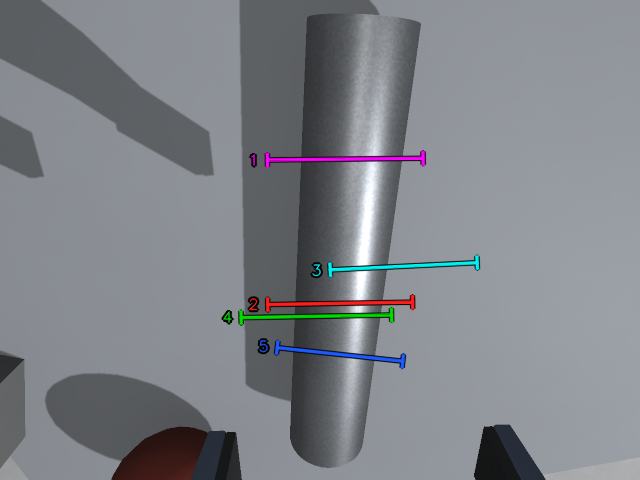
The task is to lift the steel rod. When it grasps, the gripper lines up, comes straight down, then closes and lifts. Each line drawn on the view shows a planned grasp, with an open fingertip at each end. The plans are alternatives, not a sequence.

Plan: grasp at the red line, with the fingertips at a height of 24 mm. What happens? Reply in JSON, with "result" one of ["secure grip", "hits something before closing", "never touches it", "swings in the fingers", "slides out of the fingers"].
{"result": "slides out of the fingers"}

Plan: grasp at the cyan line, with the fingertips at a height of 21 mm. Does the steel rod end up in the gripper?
No
